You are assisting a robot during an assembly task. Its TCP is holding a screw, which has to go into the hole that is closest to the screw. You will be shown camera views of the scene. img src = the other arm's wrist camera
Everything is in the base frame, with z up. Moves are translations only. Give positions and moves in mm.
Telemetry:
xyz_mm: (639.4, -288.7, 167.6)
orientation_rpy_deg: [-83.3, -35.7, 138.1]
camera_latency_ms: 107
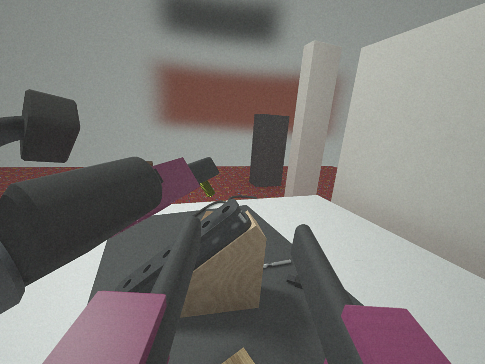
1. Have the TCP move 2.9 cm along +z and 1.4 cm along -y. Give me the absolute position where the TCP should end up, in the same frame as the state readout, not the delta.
(639.4, -302.7, 196.6)
